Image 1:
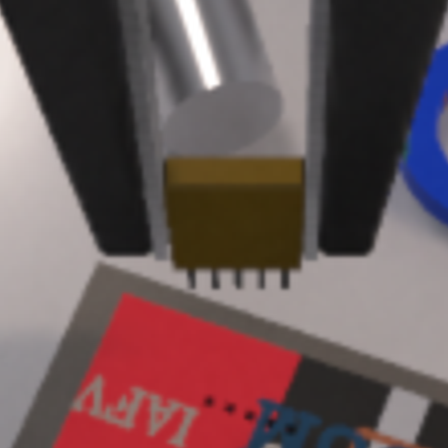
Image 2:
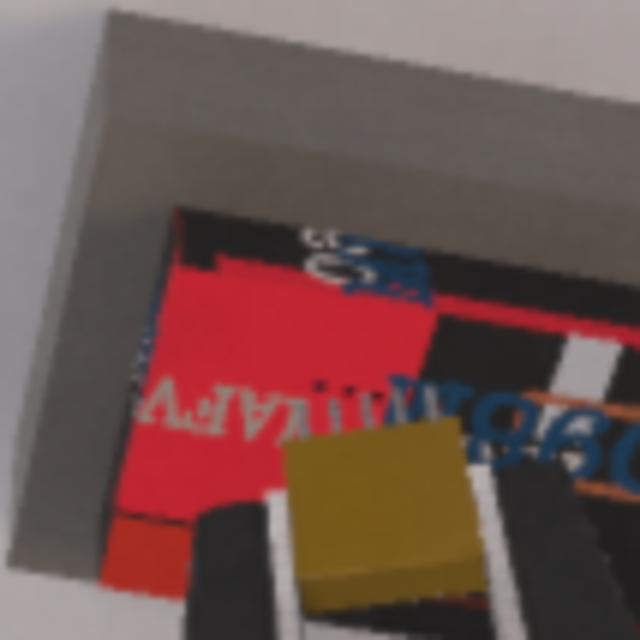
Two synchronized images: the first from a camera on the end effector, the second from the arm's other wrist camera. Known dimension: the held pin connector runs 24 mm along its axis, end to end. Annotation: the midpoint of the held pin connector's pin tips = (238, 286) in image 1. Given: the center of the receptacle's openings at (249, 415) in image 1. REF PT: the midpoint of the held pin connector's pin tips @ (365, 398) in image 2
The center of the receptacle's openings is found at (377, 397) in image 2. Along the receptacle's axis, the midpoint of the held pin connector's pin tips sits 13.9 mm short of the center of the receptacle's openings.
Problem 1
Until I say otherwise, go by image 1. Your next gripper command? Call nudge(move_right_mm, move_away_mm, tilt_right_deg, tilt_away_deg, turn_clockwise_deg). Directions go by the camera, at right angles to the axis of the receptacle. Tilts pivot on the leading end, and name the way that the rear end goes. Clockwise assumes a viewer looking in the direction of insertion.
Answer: nudge(0.7, -9.6, 0, 0, 21)
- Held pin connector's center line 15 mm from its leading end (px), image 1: (235, 217)
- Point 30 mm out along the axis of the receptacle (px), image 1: (245, 297)
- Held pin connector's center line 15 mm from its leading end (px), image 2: (381, 510)
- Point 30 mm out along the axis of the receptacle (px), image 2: (411, 617)
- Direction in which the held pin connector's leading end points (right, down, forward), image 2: [0.04, -0.52, 0.85]
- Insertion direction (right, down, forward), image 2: [0.04, -0.52, 0.85]
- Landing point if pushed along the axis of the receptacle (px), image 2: (351, 306)
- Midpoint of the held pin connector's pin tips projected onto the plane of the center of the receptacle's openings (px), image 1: (241, 340)

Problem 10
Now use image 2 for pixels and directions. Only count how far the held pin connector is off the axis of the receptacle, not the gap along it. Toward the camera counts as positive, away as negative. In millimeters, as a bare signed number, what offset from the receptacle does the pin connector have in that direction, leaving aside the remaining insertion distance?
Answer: 10

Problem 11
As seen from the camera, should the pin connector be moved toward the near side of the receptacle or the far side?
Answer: far
